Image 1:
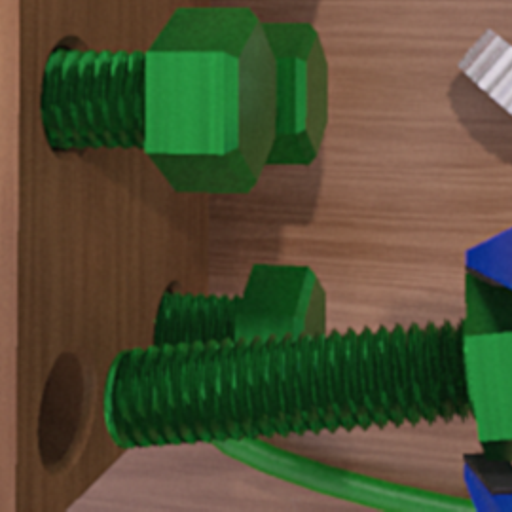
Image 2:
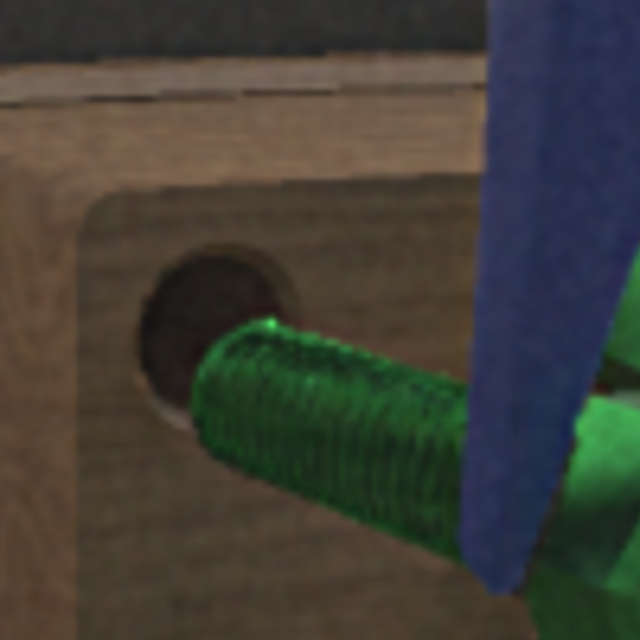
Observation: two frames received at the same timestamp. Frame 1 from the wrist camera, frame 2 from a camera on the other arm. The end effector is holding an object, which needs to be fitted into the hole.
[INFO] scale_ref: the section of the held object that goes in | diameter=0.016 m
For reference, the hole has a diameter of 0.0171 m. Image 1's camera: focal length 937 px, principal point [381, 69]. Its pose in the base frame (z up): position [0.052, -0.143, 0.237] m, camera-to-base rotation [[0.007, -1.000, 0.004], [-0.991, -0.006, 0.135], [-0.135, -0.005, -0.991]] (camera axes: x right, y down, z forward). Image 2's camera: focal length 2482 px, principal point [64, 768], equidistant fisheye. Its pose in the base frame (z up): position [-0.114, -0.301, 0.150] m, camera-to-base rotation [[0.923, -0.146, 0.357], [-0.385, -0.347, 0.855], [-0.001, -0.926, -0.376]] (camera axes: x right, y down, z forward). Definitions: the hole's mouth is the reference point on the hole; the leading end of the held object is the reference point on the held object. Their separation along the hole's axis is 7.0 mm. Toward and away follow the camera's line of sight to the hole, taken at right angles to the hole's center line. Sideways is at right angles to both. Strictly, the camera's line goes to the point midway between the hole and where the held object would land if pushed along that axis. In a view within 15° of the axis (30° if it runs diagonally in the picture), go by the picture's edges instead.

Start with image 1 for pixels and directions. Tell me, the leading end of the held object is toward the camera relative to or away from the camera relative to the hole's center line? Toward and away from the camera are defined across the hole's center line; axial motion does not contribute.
Away

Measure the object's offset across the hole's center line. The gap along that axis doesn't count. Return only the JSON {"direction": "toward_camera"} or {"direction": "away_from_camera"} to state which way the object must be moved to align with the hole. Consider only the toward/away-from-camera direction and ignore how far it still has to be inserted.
{"direction": "toward_camera"}

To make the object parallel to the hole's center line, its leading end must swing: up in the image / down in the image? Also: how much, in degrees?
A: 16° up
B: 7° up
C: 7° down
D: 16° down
B

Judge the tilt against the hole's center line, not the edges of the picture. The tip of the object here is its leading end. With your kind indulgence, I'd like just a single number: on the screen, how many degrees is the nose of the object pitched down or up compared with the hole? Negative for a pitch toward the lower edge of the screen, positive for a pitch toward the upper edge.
-7°

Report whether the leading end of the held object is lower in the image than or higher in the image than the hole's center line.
Higher

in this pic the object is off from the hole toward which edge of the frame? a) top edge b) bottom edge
a

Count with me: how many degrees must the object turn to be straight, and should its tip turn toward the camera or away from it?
3 degrees, toward the camera.

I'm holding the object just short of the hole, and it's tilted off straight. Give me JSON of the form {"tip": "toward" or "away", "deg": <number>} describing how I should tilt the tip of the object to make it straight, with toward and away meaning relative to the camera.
{"tip": "toward", "deg": 3}
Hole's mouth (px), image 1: [69, 407]
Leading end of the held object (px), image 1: [123, 398]
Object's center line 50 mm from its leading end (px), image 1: [427, 372]
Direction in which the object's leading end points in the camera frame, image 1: [-0.98, 0.13, 0.13]
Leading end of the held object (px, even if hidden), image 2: [250, 395]
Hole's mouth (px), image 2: [218, 338]
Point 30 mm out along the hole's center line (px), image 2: [360, 402]
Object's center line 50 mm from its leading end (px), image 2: [578, 516]
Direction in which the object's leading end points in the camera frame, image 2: [-0.51, -0.32, 0.80]
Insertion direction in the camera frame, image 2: [-0.39, -0.35, 0.86]
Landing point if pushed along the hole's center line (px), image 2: [220, 381]
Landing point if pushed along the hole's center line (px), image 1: [82, 396]

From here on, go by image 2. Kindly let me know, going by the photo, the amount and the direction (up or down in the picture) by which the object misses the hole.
Down, 4.0 mm

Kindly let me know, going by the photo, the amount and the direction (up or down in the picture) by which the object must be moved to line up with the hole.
Up, 4.0 mm
